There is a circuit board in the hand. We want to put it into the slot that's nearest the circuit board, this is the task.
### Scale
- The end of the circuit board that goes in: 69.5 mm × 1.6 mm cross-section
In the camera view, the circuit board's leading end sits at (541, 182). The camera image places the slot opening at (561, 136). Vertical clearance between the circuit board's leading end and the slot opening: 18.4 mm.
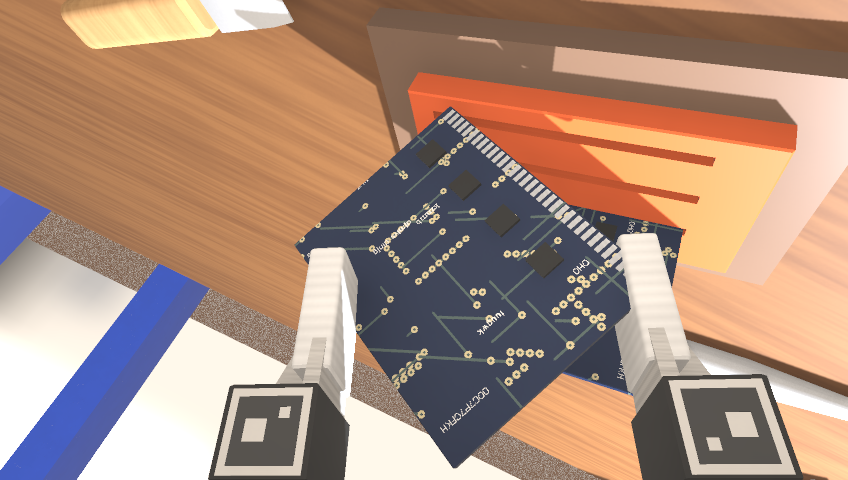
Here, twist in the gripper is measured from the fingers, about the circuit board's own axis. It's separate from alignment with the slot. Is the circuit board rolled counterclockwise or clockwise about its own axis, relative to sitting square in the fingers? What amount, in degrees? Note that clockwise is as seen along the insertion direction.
Counterclockwise, 21°
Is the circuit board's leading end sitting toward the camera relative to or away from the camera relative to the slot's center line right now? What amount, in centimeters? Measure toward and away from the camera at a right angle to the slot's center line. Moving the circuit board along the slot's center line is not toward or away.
Toward, 0.27 cm
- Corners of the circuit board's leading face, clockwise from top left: (453, 108), (655, 276), (655, 279), (455, 111)
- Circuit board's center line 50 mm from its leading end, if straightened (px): (467, 377)
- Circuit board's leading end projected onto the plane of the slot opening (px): (561, 128)
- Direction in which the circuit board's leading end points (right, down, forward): [0.75, -0.67, 0.02]
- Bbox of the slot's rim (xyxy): [432, 110, 715, 166]
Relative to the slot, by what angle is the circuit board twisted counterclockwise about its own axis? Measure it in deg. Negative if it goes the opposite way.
2
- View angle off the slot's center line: 46°
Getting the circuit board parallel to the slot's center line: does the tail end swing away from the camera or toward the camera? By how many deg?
Toward, 23°
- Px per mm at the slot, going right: 4.0
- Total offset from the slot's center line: 0.27 cm
